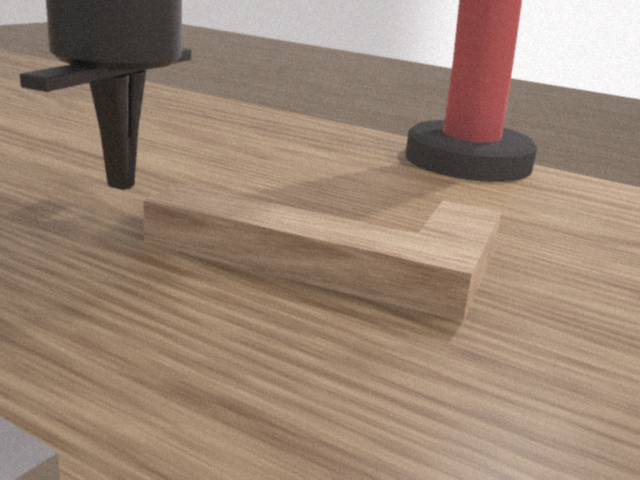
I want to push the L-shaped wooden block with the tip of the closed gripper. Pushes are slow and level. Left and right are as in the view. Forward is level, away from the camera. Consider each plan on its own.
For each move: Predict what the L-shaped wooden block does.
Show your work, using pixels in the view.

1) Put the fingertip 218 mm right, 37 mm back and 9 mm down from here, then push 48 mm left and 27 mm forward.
Center of mass: [346, 245]
Path: [562, 263] to [453, 234]
Looking along the push, its line passes 59 mm right of the center of mass.
Pushing on the right turns it counterclockwise.
Answer: It slides, and turns counterclockwise by about 10° (seen from above).

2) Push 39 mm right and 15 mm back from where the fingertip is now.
Center of mass: [346, 245]
Path: [121, 186] to [192, 202]
The line of the push goes through the center of mass.
That leaves almost no lever to turn it.
Answer: It slides along with almost no turn.
